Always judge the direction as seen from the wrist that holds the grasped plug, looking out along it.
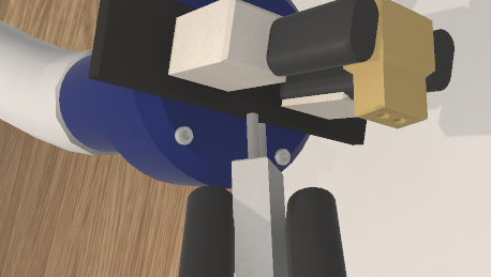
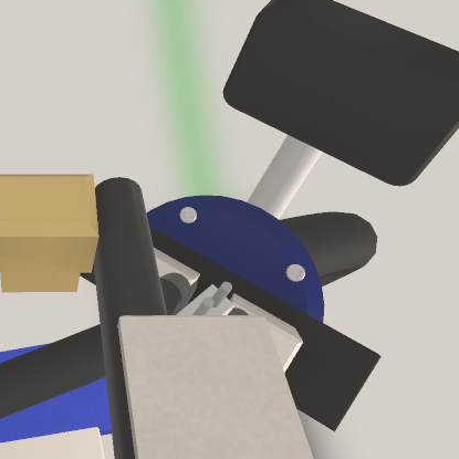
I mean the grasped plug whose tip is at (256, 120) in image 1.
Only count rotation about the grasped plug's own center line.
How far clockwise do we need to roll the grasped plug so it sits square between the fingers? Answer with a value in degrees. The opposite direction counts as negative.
17
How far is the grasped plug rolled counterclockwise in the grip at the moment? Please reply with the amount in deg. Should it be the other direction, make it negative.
17
